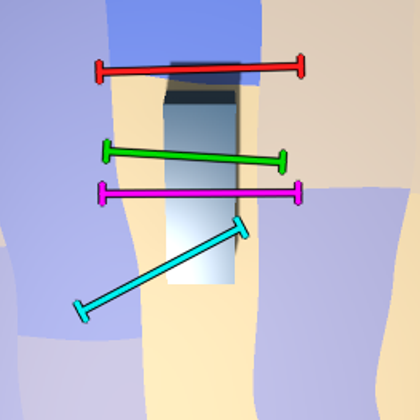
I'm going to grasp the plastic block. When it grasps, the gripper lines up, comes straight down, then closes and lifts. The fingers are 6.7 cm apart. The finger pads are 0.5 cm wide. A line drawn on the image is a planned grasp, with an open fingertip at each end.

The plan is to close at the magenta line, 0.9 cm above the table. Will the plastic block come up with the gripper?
Yes.
